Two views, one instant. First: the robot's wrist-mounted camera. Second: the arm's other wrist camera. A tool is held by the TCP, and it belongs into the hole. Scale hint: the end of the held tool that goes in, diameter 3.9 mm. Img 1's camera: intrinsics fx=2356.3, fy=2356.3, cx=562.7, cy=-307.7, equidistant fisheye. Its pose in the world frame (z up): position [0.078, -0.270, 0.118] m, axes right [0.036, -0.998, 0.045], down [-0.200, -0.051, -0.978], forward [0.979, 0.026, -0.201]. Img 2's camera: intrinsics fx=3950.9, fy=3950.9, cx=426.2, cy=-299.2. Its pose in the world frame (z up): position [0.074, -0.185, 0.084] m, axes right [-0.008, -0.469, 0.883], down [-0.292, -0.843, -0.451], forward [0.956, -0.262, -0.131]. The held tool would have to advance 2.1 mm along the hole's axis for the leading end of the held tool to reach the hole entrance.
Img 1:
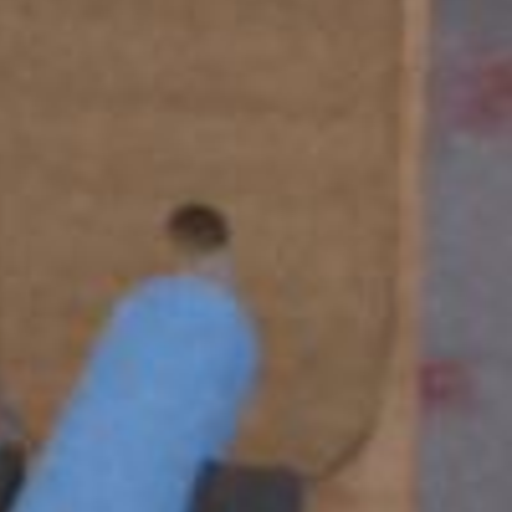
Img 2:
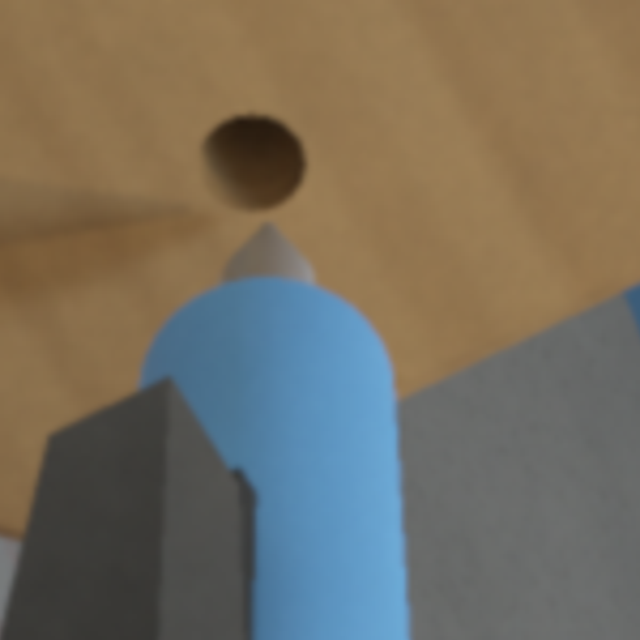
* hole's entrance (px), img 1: [197, 232]
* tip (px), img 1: [222, 251]
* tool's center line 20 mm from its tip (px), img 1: [168, 375]
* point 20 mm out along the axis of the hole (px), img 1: [153, 362]
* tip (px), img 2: [267, 227]
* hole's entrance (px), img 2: [252, 163]
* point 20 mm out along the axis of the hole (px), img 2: [243, 394]
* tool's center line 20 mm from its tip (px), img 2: [265, 445]
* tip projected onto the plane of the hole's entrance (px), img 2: [268, 205]
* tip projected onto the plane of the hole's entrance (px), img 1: [226, 238]
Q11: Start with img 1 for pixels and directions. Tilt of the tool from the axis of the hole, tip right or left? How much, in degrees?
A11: 3 degrees right
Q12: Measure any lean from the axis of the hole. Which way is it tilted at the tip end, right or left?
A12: right
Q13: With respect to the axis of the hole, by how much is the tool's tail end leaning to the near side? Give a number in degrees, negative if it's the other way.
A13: 1
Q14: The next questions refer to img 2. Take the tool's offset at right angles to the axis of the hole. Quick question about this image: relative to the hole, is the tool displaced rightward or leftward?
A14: It's displaced rightward.
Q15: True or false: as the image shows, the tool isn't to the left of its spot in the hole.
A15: True
